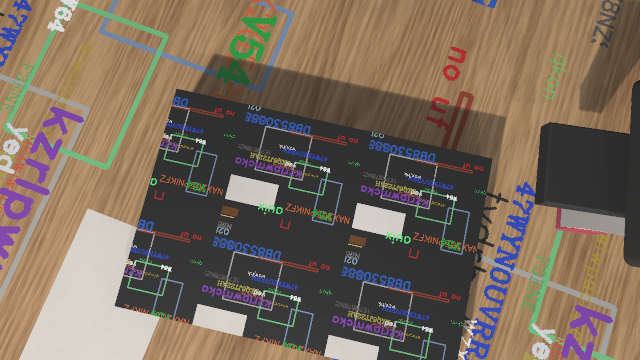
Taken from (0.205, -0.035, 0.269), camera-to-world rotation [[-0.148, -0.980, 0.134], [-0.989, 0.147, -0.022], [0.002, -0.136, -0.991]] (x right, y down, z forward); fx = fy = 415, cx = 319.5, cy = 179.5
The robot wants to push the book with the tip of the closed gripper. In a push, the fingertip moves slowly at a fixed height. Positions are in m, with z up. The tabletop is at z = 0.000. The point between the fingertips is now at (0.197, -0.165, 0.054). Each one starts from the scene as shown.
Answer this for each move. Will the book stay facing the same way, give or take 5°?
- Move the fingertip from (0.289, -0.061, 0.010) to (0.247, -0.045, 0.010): Yes.
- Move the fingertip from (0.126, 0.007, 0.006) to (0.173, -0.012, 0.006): Yes.
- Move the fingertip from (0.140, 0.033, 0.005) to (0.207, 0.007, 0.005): No.
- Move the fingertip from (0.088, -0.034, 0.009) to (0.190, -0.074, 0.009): No.
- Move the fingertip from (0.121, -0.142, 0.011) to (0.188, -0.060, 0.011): Yes.
